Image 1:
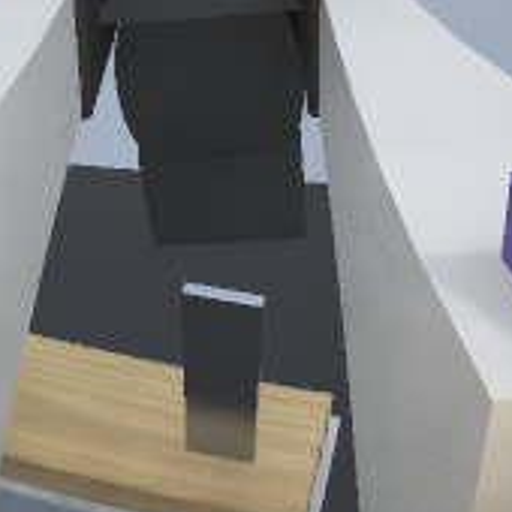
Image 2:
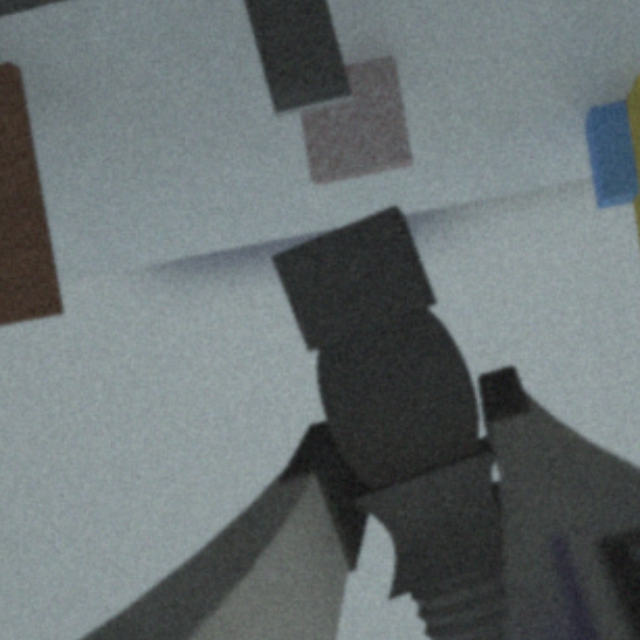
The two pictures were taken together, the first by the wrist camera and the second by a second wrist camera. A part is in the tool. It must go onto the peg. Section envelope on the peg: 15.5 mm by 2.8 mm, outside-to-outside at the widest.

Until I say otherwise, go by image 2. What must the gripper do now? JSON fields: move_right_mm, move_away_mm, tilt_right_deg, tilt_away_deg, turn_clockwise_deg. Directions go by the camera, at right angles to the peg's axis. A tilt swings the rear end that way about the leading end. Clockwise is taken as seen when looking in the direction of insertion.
{"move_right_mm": 1.9, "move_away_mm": 5.8, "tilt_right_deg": -6, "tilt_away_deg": 0, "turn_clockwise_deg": 13}
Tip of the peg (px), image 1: (223, 294)
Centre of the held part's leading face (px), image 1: (230, 218)
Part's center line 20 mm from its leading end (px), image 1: (219, 126)
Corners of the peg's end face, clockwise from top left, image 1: (185, 282), (265, 296), (262, 307), (181, 292)
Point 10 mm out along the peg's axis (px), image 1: (224, 258)
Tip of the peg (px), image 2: (314, 106)
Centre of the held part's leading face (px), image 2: (338, 234)
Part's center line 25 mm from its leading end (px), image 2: (386, 357)
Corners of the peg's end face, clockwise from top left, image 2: (275, 113), (352, 94), (352, 99), (275, 118)
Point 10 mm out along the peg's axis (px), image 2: (327, 156)
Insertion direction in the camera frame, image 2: [-0.26, -0.96, -0.04]
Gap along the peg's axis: 26.3 mm
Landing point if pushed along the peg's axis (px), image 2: (301, 99)
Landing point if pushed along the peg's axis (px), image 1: (228, 318)
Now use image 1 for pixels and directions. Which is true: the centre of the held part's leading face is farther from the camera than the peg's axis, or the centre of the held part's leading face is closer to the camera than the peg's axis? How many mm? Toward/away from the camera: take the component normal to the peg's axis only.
6.0 mm closer
